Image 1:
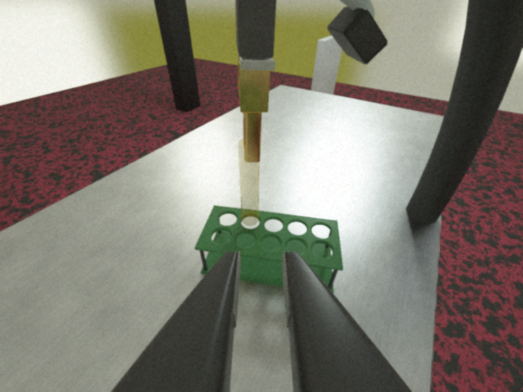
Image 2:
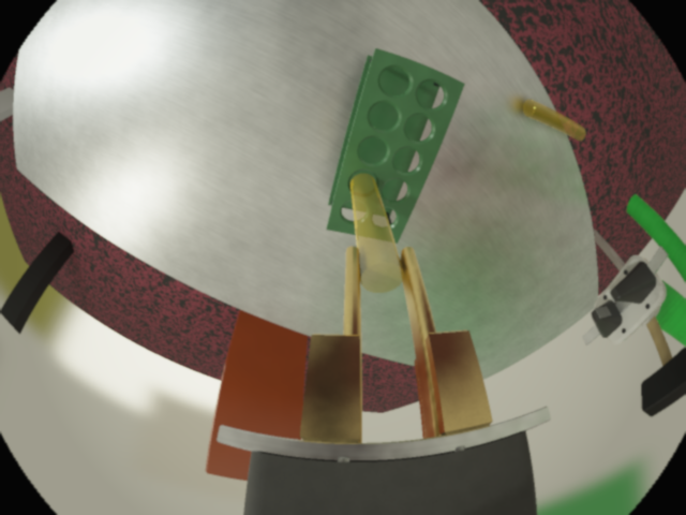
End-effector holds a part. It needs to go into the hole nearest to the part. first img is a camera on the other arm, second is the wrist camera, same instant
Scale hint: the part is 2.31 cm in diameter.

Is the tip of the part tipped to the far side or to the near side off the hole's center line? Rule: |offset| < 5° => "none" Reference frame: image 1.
none

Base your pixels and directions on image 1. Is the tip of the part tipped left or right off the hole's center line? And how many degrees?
0°

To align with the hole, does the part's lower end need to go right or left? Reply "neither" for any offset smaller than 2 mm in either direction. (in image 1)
neither
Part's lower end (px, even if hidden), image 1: (250, 220)
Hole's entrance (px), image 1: (250, 220)
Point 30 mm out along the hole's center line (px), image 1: (250, 204)
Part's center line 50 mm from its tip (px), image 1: (249, 191)
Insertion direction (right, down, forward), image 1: [-0.02, 0.77, 0.64]
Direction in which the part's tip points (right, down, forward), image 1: [-0.02, 0.77, 0.64]
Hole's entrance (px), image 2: (363, 183)
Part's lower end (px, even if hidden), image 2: (363, 184)
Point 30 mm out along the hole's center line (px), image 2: (366, 198)
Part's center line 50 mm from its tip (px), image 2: (369, 212)
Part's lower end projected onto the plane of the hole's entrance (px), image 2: (362, 183)
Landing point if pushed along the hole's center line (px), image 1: (250, 220)
